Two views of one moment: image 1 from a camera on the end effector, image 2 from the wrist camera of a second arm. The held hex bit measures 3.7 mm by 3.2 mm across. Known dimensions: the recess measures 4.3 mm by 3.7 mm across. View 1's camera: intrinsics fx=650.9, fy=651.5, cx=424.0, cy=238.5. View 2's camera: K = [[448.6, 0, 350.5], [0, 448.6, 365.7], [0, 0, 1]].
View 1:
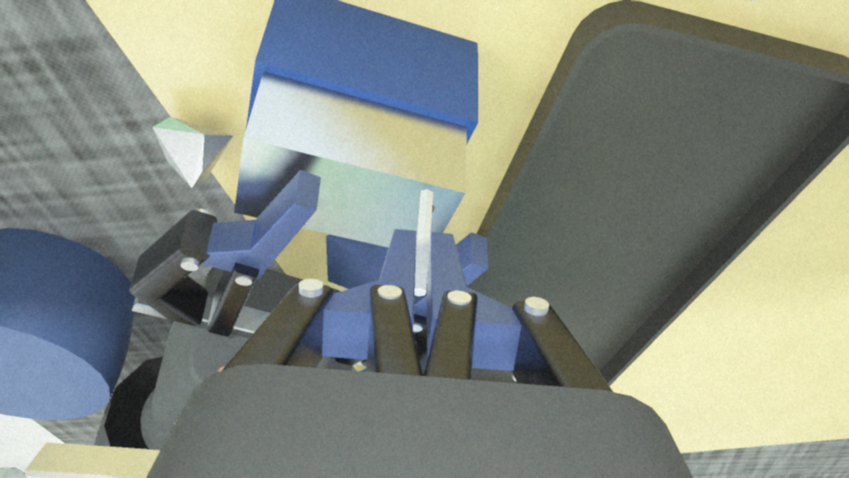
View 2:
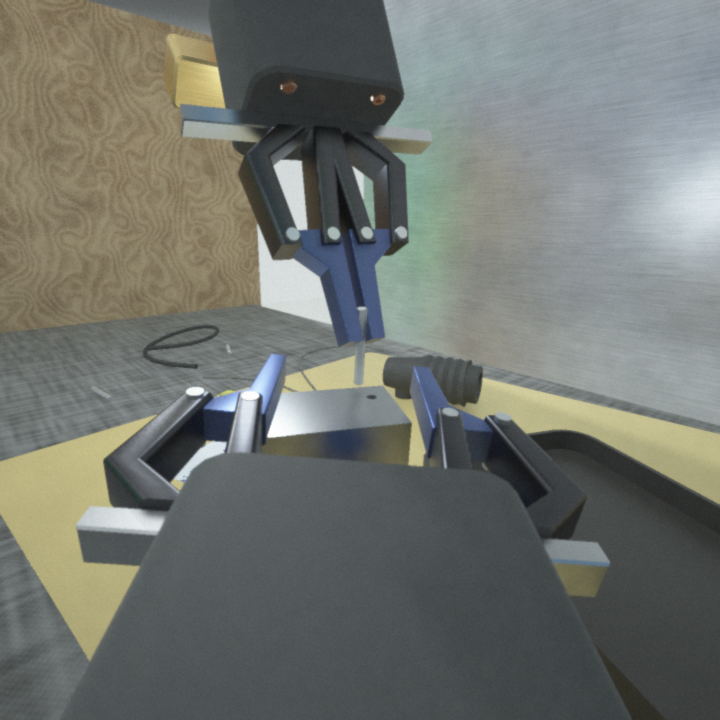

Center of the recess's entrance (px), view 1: (428, 208)
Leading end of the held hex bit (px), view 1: (426, 193)
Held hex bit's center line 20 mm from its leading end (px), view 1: (421, 257)
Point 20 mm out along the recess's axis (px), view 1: (424, 268)
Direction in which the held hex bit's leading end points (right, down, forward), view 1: [0.06, -0.83, 0.56]
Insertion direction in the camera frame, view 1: [0.05, -0.80, 0.60]
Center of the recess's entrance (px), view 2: (371, 397)
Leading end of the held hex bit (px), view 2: (358, 383)
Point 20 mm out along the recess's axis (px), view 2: (374, 345)
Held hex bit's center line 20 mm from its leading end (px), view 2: (360, 334)
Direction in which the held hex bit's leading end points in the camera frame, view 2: [-0.04, 0.91, 0.41]
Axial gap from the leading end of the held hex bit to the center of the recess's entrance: 2.1 mm
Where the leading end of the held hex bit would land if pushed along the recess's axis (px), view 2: (358, 388)
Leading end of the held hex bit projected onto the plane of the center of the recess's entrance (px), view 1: (427, 187)
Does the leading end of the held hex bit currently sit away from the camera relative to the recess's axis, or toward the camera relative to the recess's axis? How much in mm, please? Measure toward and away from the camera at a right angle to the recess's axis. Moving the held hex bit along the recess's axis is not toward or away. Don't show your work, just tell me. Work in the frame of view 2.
7.0 mm away
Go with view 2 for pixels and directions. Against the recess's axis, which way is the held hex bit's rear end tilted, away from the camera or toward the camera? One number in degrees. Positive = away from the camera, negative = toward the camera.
-3
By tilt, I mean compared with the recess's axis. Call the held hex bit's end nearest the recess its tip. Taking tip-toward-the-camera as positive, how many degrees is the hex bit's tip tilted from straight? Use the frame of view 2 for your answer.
-3 degrees
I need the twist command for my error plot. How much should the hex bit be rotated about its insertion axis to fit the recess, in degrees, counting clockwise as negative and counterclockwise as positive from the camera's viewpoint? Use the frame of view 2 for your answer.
-13°
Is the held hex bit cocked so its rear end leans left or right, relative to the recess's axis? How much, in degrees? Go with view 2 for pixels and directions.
1° right
